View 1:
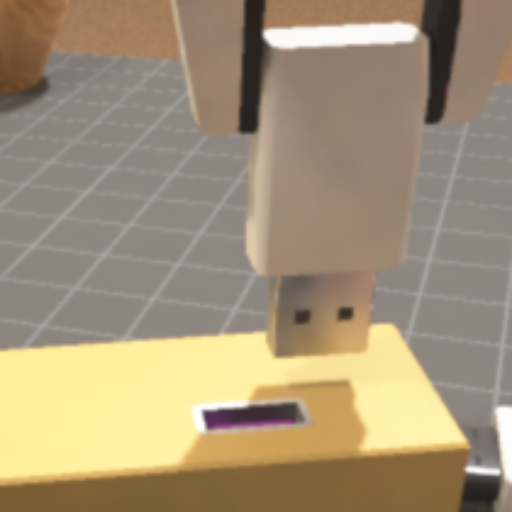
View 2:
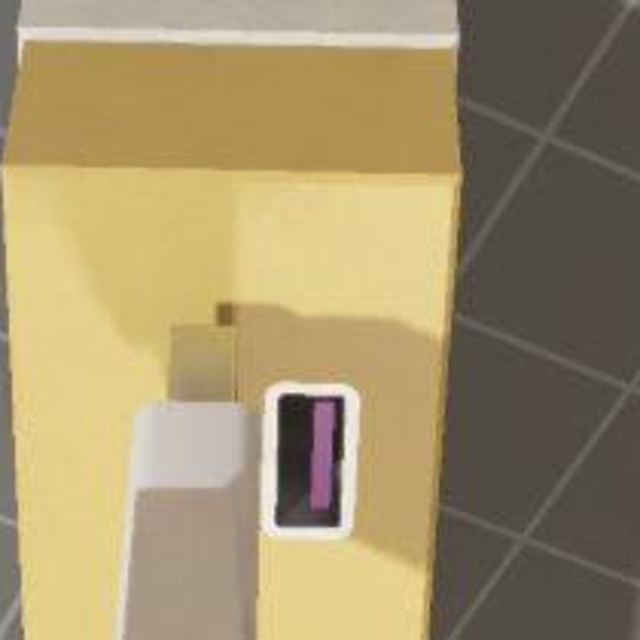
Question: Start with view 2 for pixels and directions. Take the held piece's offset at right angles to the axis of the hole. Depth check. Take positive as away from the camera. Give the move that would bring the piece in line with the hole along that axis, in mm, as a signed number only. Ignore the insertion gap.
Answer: +9

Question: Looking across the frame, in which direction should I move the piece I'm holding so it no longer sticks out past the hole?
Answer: To the right.
